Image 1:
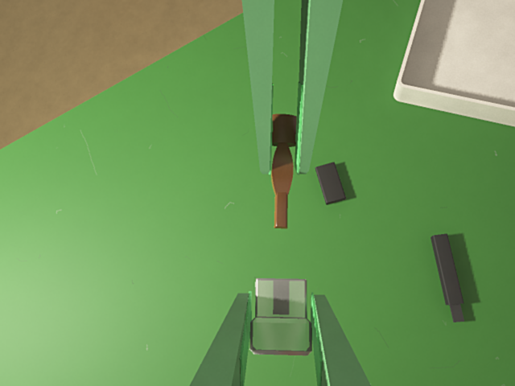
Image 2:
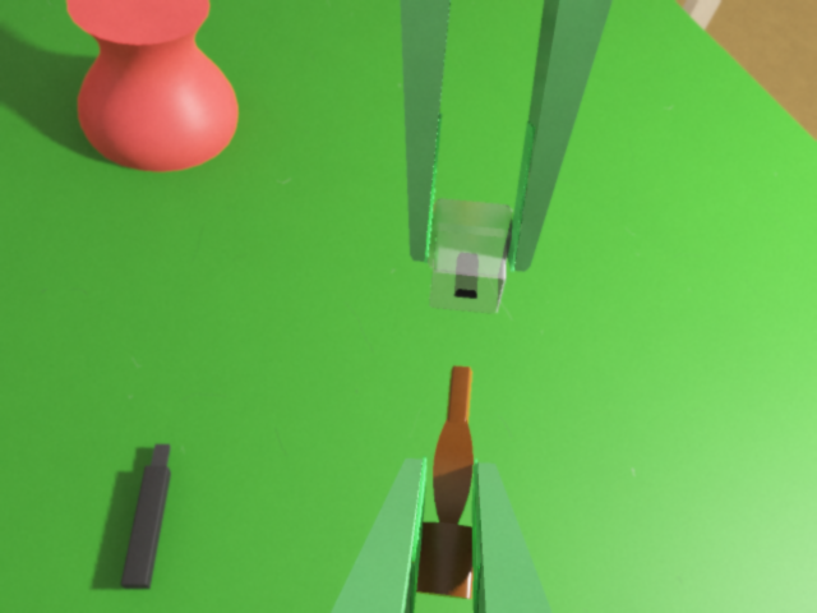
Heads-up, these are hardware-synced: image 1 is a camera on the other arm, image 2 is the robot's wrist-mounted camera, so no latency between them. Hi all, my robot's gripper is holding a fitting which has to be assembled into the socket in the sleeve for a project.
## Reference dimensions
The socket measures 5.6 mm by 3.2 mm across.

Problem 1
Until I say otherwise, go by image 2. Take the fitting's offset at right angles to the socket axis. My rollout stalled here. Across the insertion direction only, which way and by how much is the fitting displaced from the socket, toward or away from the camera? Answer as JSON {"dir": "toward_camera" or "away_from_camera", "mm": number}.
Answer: {"dir": "away_from_camera", "mm": 3.3}
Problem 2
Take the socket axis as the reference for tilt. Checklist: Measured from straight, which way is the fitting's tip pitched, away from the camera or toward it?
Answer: The tip is pitched 8° toward the camera.
